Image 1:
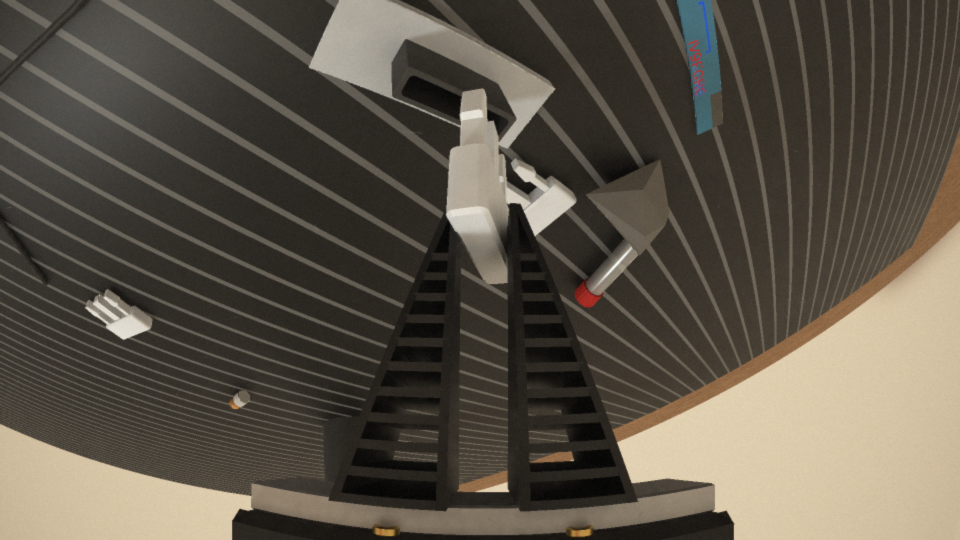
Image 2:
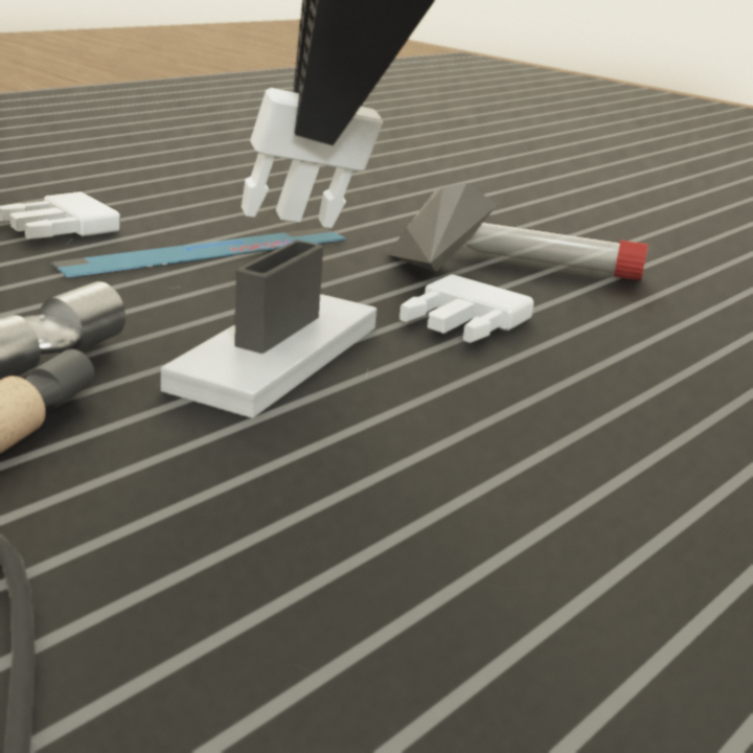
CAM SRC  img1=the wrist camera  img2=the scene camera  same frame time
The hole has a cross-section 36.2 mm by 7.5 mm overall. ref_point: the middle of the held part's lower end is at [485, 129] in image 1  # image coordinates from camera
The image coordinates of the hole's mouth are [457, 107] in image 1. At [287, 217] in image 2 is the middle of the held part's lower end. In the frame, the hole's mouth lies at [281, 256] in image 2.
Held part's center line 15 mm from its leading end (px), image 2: [301, 177]

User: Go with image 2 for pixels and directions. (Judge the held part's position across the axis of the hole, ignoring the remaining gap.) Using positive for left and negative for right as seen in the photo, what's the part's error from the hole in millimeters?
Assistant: -1.4 mm

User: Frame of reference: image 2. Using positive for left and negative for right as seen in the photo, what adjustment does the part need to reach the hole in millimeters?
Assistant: +1.4 mm
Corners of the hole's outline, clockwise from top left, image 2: [242, 268], [298, 241], [317, 245], [263, 273]

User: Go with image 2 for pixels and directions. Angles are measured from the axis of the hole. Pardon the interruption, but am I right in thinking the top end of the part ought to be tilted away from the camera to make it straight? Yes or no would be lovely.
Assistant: Yes

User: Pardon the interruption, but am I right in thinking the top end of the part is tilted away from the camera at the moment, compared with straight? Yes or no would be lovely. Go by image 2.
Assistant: No

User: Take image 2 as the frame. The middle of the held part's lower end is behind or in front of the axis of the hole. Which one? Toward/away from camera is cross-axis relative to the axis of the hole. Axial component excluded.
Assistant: Behind

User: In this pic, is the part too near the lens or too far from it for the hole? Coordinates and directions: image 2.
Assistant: Too far

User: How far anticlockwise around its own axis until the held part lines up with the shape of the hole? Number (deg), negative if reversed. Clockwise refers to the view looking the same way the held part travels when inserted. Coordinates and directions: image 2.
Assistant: +42

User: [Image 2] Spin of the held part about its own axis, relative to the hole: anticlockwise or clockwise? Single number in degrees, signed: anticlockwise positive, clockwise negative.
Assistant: -42
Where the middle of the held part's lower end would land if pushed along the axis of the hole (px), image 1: [478, 110]

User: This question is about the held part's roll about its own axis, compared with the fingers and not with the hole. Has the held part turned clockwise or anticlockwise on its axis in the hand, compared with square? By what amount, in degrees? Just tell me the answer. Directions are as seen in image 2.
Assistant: 13° anticlockwise
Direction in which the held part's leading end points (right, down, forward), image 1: [0.01, -0.91, 0.41]
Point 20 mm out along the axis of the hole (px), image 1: [467, 141]
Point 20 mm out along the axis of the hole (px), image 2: [283, 197]

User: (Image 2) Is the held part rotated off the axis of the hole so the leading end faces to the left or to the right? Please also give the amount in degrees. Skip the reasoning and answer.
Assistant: 15° left

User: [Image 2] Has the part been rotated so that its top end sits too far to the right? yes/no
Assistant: yes
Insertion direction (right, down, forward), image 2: [-0.08, 0.91, 0.42]
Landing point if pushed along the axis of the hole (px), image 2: [286, 250]
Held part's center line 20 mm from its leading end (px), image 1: [485, 183]
